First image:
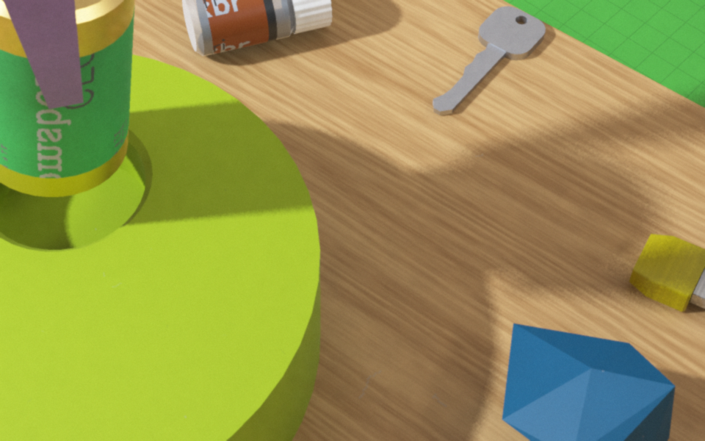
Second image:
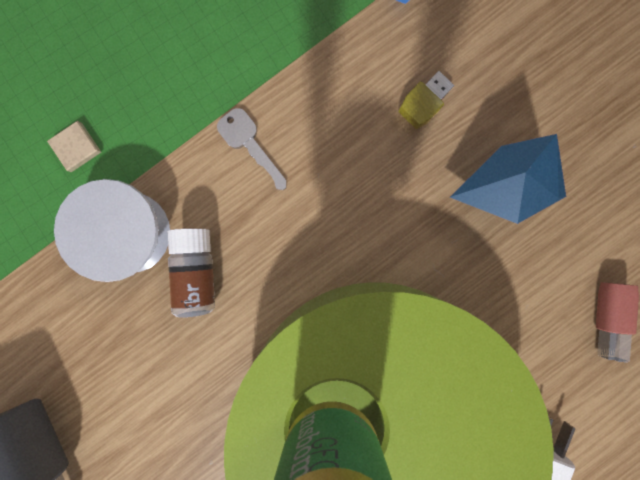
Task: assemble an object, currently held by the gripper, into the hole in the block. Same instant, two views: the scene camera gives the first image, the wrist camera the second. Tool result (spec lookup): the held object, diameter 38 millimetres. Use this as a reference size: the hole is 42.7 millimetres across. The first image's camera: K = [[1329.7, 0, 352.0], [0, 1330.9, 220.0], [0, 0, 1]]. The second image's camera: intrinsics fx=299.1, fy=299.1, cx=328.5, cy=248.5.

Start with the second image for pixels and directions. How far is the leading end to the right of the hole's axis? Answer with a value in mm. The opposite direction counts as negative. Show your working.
Leading end at (331, 449), hole at (336, 431)
Gap along the axis ≈ 11.4 mm
Pushed straight in, it lands at (331, 432)
Its miss has a component of 5.3 px to the left
Scale that way ≈ 2.27 px/mm
Offset = 5.3 / 2.27 = 2.3 mm
Final answer: -2.3
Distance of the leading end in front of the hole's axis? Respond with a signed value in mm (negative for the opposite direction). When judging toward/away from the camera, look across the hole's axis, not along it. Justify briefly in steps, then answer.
The second image: leading end at (331, 449), hole at (336, 431)
The first image: leading end at (52, 144), hole at (63, 179)
Let g be the gap along the axis, d the offset away from the second image's camera, and s the offset to the right in the second image
s ≈ -2.3 mm
In the second image it looks 6.3 mm out along the axis: 0.52 g + 0.85 d + 0.01 s = 6.3
In the first image it looks 9.1 mm out along the axis: 0.64 g + 0.02 d - 0.77 s = 9.1
Solving: g = 11.4 mm, d = 0.4 mm
Final answer: -0.4
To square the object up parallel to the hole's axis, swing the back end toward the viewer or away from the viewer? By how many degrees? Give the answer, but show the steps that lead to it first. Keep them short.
If it were straight, the object would be seen about 34° from end-on
It's seen about 25° from end-on
Its back end leans 34 - 25 = 9° toward the viewer, so its leading end points away from the viewer
Final answer: away, 9 degrees
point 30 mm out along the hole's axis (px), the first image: (43, 102)
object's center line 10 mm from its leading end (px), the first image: (52, 118)
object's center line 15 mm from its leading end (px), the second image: (332, 471)
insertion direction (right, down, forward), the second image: [0.00, 0.00, 1.00]
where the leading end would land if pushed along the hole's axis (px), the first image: (59, 172)
